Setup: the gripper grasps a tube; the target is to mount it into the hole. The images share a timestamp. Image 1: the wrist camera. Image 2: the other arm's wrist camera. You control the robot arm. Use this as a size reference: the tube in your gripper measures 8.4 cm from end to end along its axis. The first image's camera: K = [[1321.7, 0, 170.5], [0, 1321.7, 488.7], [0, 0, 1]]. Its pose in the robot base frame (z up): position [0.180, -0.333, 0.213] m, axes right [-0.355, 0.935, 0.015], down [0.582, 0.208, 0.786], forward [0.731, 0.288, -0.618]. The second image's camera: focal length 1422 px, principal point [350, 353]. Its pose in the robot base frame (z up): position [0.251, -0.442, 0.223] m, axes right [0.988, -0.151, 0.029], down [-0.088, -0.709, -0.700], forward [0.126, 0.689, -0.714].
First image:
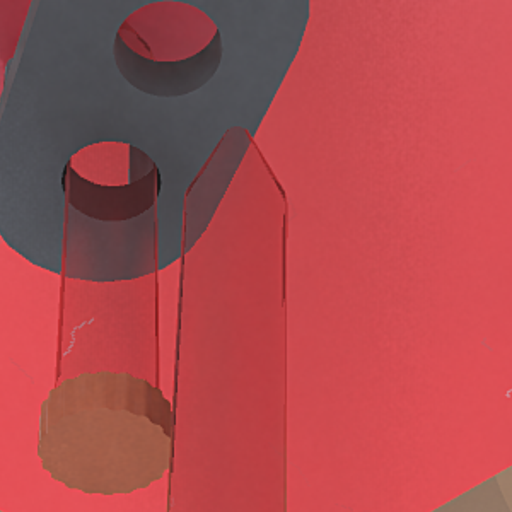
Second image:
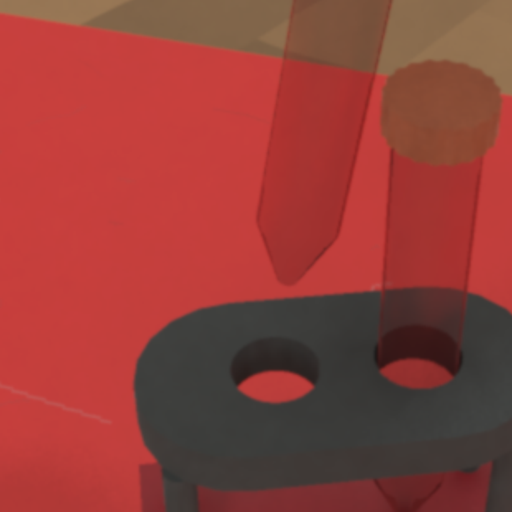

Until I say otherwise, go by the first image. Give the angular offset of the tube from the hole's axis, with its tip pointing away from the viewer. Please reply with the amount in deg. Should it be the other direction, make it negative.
-8
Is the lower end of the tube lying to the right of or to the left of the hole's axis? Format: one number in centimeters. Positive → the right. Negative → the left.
0.79
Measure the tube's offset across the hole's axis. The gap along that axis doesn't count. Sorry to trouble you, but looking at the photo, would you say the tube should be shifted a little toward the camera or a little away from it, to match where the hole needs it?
toward
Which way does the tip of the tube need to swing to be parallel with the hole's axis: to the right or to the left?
Left
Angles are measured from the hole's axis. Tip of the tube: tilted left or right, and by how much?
Right by 4°
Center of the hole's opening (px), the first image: [167, 50]
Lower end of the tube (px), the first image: [237, 135]
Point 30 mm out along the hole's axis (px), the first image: [171, 212]
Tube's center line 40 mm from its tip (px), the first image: [229, 409]
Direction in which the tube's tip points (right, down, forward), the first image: [0.05, -0.86, 0.51]
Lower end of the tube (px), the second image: [287, 279]
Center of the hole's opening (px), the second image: [275, 368]
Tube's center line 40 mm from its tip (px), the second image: [332, 50]
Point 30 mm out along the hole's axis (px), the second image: [273, 211]
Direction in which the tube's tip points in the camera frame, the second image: [-0.18, 0.70, 0.69]
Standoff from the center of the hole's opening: 0.84 cm
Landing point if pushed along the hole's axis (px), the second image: [287, 319]
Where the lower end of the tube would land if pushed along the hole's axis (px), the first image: [234, 94]
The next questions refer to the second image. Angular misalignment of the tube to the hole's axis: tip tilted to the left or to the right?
Left
